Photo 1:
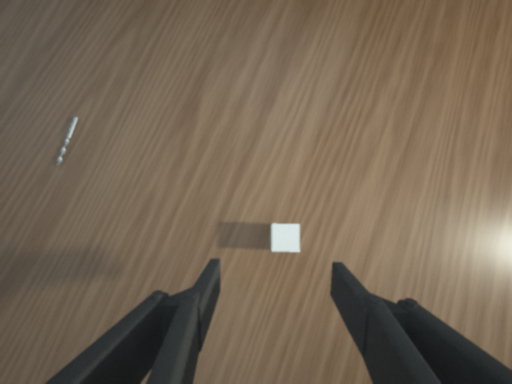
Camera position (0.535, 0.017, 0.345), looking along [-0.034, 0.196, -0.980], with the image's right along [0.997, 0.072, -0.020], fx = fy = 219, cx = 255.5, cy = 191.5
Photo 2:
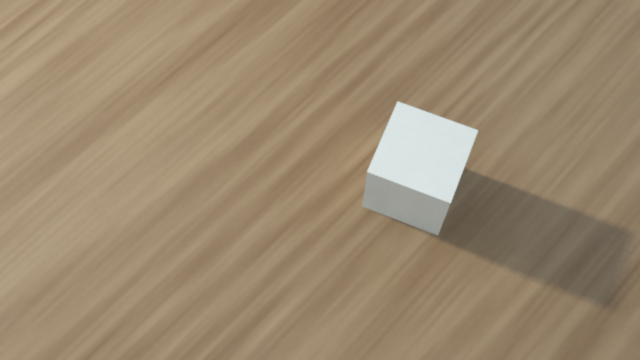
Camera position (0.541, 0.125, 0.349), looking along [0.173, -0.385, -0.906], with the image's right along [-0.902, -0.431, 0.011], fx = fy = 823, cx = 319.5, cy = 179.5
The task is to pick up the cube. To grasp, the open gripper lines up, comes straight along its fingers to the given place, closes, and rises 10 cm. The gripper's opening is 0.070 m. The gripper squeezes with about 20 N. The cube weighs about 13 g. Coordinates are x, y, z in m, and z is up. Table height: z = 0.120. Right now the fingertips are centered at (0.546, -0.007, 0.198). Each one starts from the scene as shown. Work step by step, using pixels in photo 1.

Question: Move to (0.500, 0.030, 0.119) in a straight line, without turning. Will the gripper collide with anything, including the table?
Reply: Path of the gripper's tip: (275, 277) to (227, 220)
Height above the table: 0.078 m to -0.001 m
After 0.064 m, a finger hits the cube at (279, 248).
Answer: Yes.

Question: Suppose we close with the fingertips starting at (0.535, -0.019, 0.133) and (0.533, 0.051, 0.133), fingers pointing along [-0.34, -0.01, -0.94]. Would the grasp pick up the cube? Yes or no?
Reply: Open fingertips: (257, 276) and (261, 201)
Their height above the table: 0.013 m
Way in: clear.
The fingers overlap it by 0.017 m from their tips.
Width at the pads: 0.024 m
Once gripped, the pads press on it head-on.
Weight: about 13 g
Center of mass: (284, 237)
The pads can hold that.
Answer: Yes

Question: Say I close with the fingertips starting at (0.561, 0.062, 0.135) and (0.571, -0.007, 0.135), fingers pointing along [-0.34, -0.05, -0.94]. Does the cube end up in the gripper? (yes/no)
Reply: Open fingertips: (290, 191) and (298, 265)
Their height above the table: 0.015 m
Way in: clear.
The fingers overlap it by 0.010 m from their tips.
Width at the pads: 0.024 m
Once gripped, the pads press on it head-on.
Weight: about 13 g
Center of mass: (284, 237)
The pads can hold that.
Answer: yes

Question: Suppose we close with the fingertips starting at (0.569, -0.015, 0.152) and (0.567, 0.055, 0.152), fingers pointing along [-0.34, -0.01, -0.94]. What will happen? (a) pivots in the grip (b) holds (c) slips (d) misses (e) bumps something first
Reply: Open fingertips: (298, 278) and (299, 195)
Their height above the table: 0.032 m
Way in: clear.
Between the pads: nothing. They close 0.007 m short of it.
Answer: d

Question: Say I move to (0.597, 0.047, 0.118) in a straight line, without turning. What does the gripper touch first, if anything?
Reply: Path of the gripper's tip: (275, 277) to (322, 211)
Height above the table: 0.078 m to -0.002 m
After 0.074 m, a finger hits the cube at (272, 223).
Answer: The cube

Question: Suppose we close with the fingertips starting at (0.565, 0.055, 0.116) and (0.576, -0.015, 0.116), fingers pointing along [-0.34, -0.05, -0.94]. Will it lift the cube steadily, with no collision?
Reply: Open fingertips: (291, 202) and (299, 271)
Their height above the table: -0.004 m
Way in: a finger hits the table at (313, 271).
Answer: No.
